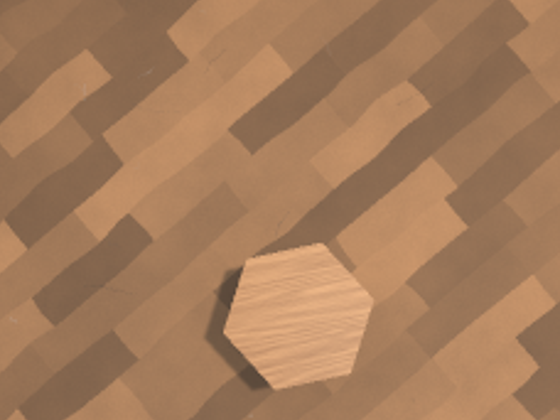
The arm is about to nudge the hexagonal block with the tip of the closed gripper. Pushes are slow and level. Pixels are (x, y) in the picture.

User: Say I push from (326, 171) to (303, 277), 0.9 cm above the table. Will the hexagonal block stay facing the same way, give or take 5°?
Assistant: Yes
